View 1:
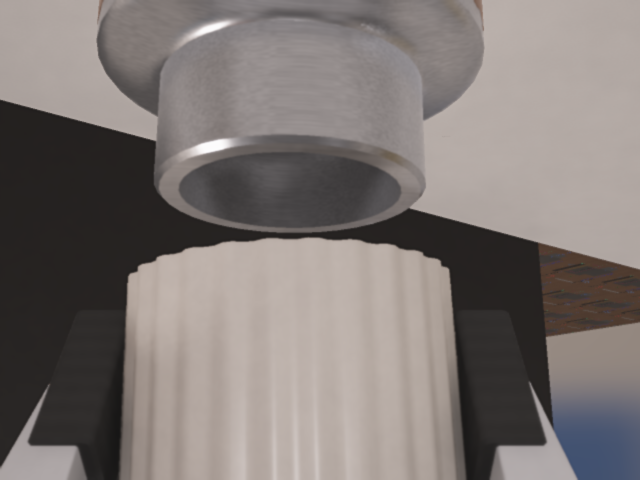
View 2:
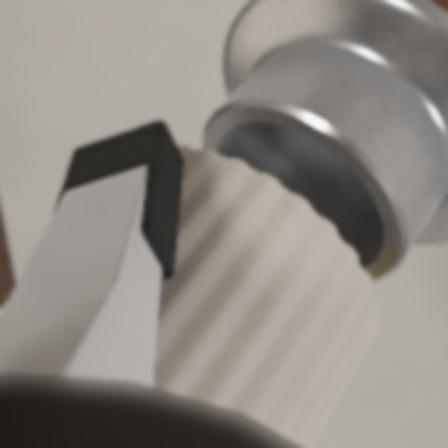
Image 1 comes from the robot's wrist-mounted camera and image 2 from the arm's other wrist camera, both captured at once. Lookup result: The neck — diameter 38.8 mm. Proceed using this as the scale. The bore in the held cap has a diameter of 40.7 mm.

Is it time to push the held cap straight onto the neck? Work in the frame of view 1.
Yes. It's lined up and straight, so guide it straight on.
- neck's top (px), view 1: [290, 195]
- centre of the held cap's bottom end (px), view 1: [290, 285]
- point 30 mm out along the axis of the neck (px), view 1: [288, 407]
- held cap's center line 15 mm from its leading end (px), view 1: [292, 394]
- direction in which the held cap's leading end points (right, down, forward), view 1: [-0.03, -0.95, 0.30]
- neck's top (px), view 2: [295, 201]
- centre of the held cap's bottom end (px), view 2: [247, 256]
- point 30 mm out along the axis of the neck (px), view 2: [184, 339]
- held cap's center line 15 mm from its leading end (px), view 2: [191, 331]
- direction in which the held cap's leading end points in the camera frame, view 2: [0.55, -0.67, 0.51]
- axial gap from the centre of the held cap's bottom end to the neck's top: 13 mm
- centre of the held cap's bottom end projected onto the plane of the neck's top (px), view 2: [292, 200]
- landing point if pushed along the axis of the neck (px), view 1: [291, 196]
